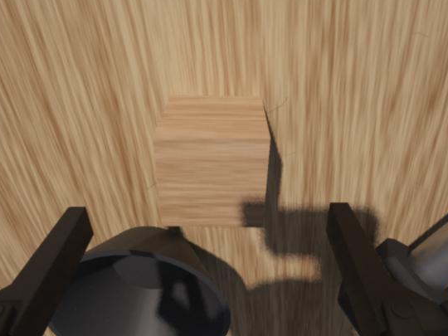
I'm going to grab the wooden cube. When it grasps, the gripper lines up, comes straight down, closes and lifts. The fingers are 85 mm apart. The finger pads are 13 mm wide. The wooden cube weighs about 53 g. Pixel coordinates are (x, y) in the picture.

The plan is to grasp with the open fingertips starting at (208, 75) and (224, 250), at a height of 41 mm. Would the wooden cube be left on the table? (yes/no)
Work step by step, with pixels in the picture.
Way in: clear.
The fingers overlap it by 3 mm from their tips.
Width at the pads: 44 mm
Once gripped, the pads press on it head-on.
Weight: about 53 g
Center of mass: (214, 157), 2 mm horizontally from the middle of where it's gripped
The pads can hold that.
Answer: no
